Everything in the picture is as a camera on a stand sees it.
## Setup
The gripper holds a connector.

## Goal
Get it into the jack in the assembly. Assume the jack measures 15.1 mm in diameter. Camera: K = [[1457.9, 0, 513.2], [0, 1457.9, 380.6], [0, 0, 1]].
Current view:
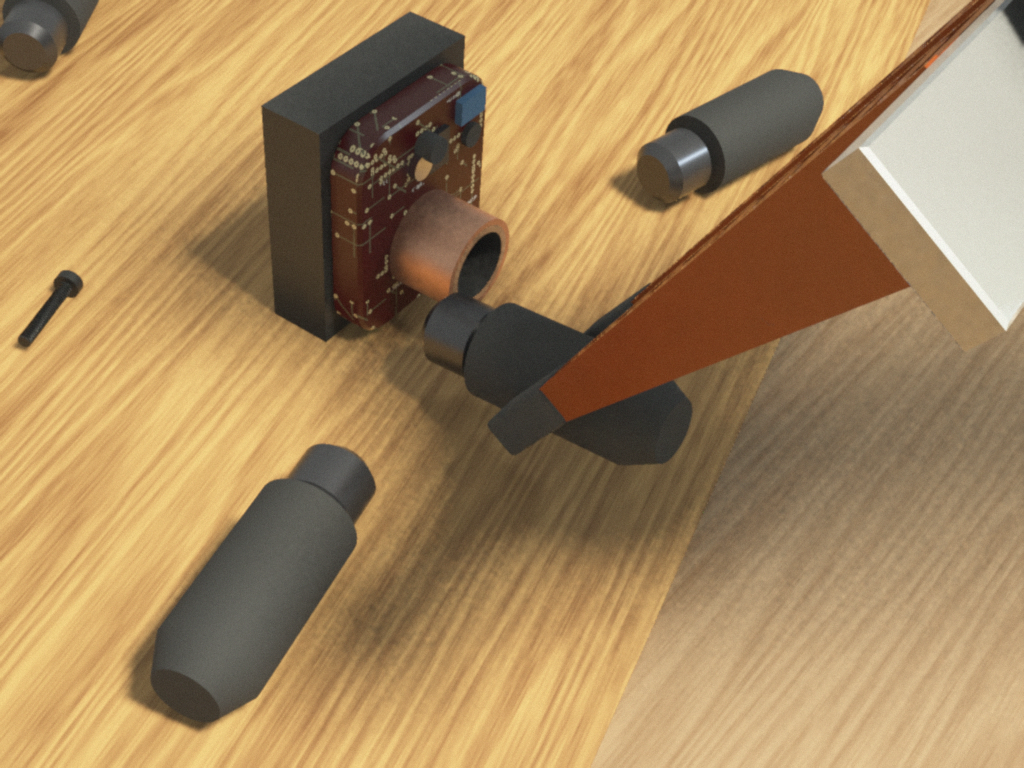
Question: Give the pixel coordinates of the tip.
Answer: (438, 323)

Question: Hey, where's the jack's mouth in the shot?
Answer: (479, 266)

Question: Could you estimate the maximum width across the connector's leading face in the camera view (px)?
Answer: 52

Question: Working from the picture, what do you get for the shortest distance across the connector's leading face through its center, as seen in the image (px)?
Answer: 27

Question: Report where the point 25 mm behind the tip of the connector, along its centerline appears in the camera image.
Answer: (541, 371)

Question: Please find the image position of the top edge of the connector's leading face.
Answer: (449, 299)

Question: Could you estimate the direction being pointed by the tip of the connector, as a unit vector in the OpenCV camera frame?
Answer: [-0.80, -0.38, 0.46]

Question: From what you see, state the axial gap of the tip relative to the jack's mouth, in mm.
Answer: 1.8

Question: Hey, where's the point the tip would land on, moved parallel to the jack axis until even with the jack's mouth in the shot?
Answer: (431, 319)

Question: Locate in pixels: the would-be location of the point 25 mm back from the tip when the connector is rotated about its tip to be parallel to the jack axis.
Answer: (543, 380)

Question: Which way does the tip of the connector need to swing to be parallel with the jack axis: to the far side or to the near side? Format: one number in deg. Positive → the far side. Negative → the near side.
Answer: -6

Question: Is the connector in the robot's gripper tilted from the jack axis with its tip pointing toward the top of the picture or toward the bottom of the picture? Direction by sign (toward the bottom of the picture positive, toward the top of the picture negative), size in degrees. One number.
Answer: 3

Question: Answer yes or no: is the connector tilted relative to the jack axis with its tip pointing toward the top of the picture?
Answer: No

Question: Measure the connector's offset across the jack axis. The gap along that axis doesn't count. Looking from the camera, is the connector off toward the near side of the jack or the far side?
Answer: Near side
